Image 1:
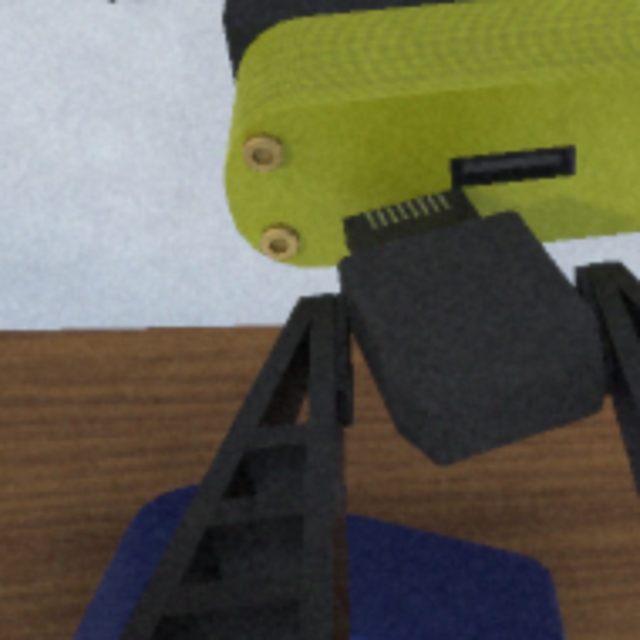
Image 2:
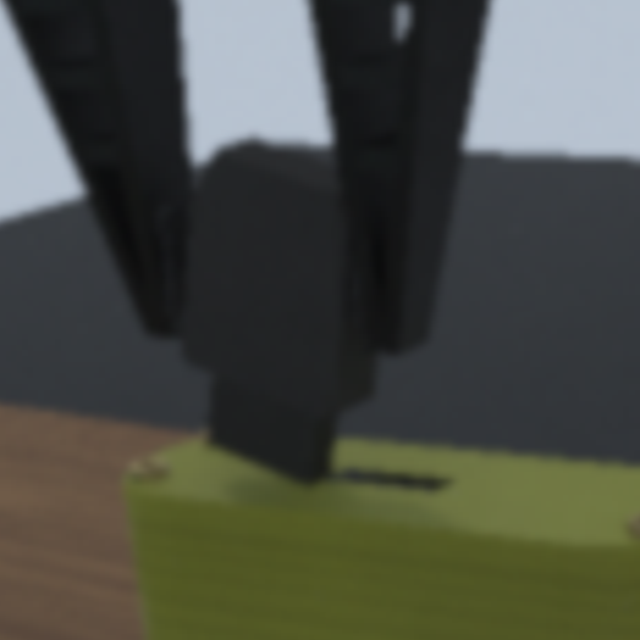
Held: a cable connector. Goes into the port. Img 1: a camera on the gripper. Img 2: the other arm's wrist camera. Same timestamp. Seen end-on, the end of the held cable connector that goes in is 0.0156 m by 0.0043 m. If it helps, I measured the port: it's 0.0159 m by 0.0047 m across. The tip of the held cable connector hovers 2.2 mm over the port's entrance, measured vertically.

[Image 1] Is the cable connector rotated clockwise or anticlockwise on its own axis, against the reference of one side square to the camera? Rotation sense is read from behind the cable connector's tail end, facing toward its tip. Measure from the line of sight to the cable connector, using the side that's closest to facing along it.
Clockwise
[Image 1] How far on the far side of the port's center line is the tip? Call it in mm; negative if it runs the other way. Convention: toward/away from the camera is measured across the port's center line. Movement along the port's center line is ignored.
2.7
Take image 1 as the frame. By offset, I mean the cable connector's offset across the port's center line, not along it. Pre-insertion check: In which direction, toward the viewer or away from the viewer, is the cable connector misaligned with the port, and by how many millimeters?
Away from the viewer, 2.7 mm
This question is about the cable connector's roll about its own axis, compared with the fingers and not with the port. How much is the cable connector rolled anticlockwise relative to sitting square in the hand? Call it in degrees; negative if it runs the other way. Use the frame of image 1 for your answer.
0
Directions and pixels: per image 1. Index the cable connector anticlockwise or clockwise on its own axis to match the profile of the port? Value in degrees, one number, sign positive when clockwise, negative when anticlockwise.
0
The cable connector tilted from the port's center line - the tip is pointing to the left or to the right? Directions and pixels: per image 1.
Left
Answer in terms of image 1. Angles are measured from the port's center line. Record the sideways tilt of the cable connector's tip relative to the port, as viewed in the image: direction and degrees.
Left, 15°
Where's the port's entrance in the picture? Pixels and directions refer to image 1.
(513, 166)
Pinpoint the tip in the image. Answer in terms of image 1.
(403, 214)
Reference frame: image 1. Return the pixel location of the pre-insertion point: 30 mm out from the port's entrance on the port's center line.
(555, 326)
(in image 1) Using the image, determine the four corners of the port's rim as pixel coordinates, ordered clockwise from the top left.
(449, 158), (575, 144), (575, 175), (451, 188)
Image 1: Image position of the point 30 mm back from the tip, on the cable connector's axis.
(495, 369)
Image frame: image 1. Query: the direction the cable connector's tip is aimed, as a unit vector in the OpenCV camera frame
[-0.37, -0.47, 0.80]
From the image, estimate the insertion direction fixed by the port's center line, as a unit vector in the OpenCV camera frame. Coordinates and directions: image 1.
[-0.11, -0.52, 0.84]
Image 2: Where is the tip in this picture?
(268, 461)
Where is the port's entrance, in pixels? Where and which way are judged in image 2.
(389, 479)
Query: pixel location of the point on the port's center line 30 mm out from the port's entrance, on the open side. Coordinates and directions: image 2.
(359, 224)
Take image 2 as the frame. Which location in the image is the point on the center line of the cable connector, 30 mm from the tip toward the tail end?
(291, 220)
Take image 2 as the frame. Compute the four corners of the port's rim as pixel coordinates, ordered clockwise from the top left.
(322, 479), (346, 467), (457, 479), (434, 492)
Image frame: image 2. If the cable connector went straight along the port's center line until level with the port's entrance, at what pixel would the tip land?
(270, 479)
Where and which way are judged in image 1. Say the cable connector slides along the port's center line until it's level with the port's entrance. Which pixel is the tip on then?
(402, 205)
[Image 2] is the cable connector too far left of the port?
yes
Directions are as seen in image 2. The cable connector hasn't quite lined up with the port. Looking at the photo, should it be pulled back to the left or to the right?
It should be pulled back to the right.
